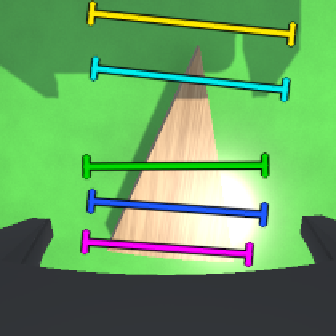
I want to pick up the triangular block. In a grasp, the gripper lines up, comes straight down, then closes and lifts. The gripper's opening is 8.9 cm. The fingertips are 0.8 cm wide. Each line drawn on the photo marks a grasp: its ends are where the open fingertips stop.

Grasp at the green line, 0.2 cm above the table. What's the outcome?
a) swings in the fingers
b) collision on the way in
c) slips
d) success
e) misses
d
